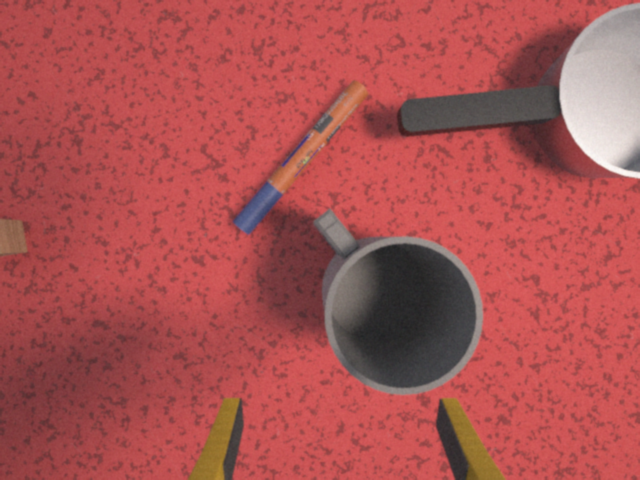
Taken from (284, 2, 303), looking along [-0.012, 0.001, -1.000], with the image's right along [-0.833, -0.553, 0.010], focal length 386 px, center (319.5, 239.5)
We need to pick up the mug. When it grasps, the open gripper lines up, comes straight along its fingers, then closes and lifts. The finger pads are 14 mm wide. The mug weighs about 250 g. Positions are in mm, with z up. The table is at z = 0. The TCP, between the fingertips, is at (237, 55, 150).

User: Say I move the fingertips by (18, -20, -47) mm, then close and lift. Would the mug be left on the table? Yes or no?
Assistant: Yes
